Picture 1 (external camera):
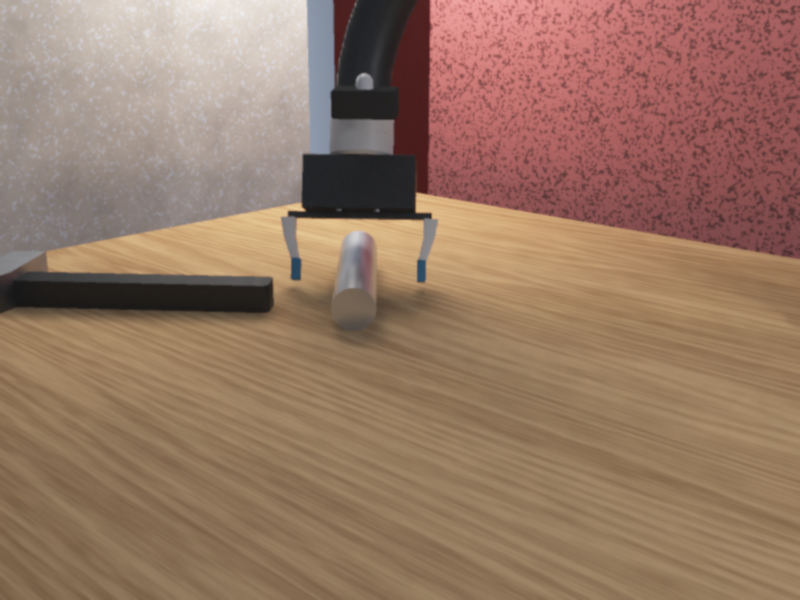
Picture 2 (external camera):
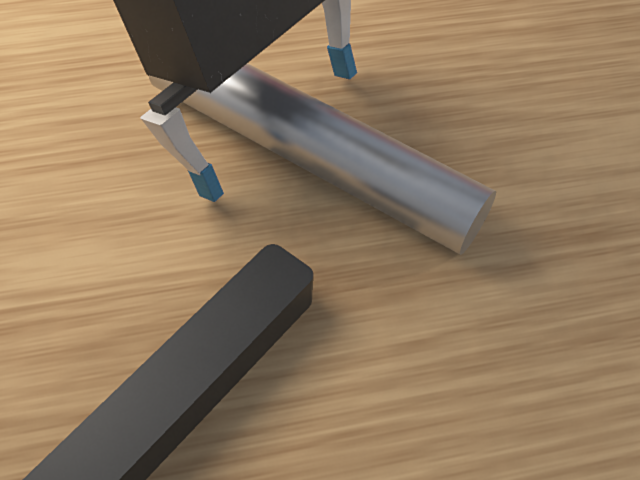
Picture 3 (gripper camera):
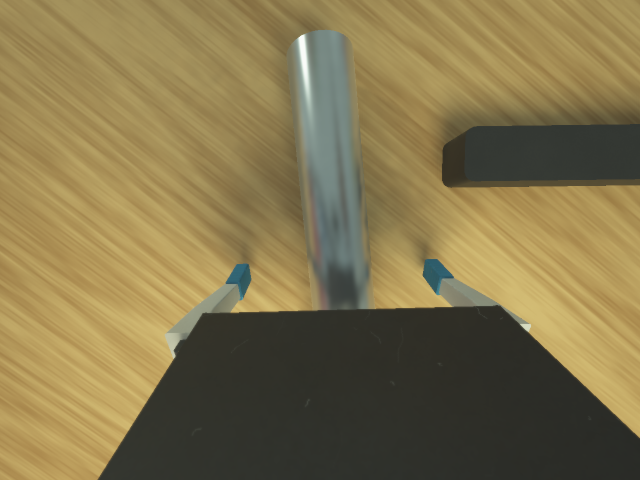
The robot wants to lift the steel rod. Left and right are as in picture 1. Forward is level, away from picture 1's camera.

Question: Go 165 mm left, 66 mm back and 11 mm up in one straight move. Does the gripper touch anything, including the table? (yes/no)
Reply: yes
